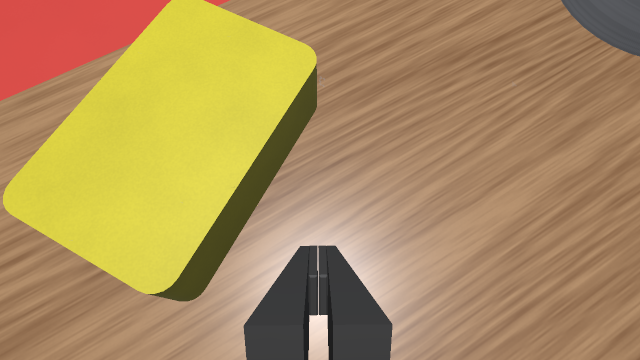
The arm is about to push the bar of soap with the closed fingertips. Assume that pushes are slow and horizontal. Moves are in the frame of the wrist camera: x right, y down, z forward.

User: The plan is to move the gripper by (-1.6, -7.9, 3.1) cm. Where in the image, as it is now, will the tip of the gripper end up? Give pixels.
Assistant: (276, 39)

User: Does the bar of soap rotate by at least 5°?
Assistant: Yes.
